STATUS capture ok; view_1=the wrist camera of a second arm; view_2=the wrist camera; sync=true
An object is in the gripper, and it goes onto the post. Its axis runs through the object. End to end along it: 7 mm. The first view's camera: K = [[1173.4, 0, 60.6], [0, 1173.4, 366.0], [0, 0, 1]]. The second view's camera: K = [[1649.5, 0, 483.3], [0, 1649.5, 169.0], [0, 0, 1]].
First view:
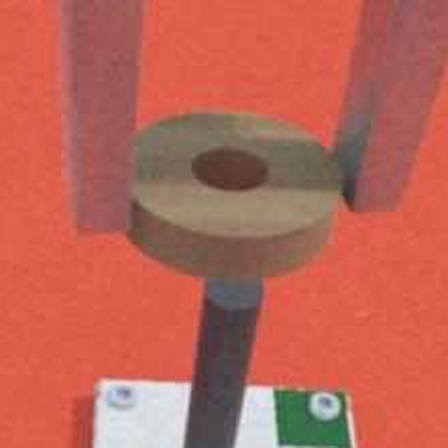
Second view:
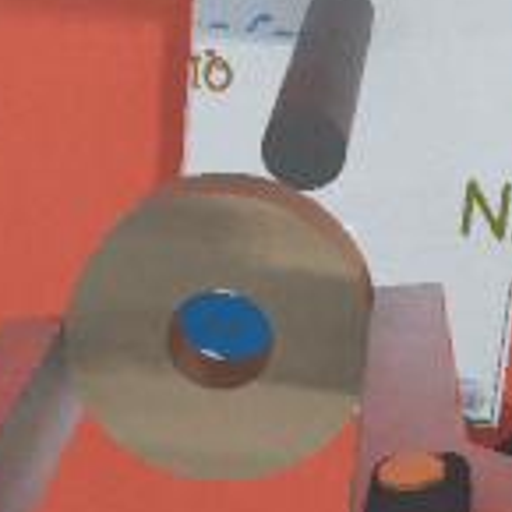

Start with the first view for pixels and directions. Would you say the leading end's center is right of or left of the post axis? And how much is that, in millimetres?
left, 3.1 mm
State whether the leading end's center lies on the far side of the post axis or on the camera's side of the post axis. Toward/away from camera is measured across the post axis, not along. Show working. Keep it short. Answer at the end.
The first view: leading end at (223,215), post at (234,288)
The second view: leading end at (229,312), post at (303,151)
Let g be the gap along the axis, d the offset away from the first view's camera, and s the offset to the right in the first view
s ≈ -3.1 mm
In the first view it looks 9.5 mm out along the axis: 0.72 g + 0.7 d + 0.01 s = 9.5
In the second view it looks 17.4 mm out along the axis: 0.37 g - 0.93 d - 0.02 s = 17.4
Solving: g = 22.6 mm, d = -9.6 mm
So: camera's side
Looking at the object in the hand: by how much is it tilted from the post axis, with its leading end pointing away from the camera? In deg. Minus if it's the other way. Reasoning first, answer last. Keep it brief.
Leading end at (223,215)
10 mm back along its center line: (232,152)
If it were straight, that would be at (232,156)
The difference has a component of 4.4 px away from the camera
At about 4.86 px/mm, that's 4.4 / 4.86 = 0.9 mm
Its rear end leans asin(0.9 / 10) = 5° that way, so its leading end points towards the camera
So: -5
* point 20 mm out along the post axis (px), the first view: (250,188)
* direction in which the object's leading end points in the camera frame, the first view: [-0.02, 0.72, 0.69]
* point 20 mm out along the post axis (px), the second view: (284,222)
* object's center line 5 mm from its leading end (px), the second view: (222,331)
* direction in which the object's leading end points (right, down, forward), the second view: [-0.02, -0.28, 0.96]
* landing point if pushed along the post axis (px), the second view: (257,222)
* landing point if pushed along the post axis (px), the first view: (207,329)
